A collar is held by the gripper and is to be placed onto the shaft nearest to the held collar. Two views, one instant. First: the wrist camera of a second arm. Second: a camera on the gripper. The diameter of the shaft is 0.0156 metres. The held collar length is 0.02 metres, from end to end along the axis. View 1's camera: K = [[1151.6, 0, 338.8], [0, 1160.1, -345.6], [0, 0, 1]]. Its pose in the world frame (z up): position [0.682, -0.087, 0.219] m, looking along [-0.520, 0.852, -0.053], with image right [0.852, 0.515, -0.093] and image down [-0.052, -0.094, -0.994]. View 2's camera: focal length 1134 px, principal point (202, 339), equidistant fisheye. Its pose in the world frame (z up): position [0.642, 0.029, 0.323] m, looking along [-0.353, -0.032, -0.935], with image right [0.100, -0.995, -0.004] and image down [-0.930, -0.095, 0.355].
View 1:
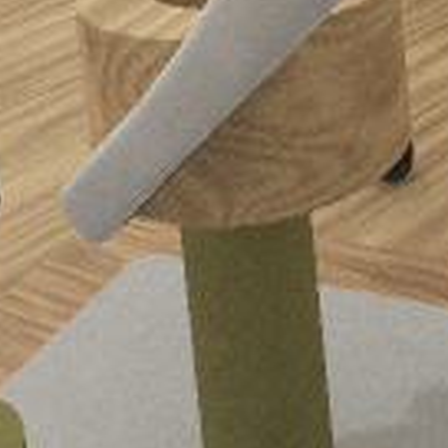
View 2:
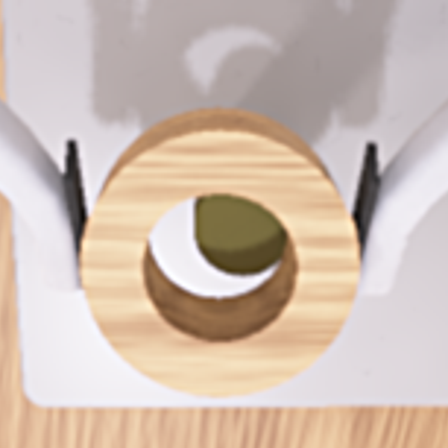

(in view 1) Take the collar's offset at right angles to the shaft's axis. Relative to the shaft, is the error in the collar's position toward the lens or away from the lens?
Away from the lens

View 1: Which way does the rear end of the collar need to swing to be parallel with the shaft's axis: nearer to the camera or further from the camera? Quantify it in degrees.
0.0°
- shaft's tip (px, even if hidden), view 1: (239, 156)
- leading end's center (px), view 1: (254, 140)
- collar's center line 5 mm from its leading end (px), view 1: (250, 100)
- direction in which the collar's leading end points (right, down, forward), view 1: [0.09, 0.99, 0.05]
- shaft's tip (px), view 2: (243, 229)
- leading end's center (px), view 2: (218, 230)
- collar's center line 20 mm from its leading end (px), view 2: (220, 268)
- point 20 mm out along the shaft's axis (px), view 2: (247, 267)
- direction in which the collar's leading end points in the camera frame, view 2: [0.00, -0.35, 0.94]
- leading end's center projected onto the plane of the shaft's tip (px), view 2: (218, 230)
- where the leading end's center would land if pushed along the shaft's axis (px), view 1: (254, 141)
